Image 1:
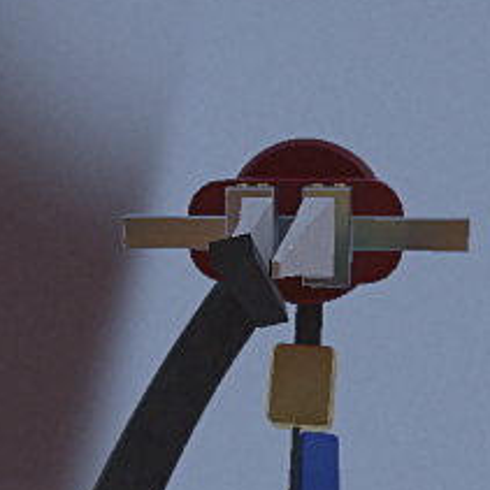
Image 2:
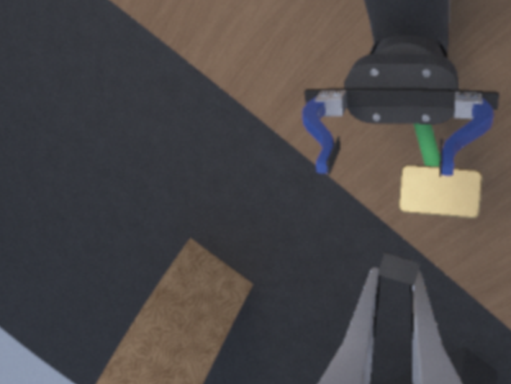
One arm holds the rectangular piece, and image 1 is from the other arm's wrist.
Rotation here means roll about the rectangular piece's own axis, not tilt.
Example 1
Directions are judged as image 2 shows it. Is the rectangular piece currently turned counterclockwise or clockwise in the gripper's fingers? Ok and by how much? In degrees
clockwise, 14°
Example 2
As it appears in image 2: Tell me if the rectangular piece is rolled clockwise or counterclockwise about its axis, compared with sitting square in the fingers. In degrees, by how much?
clockwise, 14°
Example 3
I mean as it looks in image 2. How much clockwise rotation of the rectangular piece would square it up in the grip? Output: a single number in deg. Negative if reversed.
-14
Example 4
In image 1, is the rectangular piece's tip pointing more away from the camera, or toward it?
toward
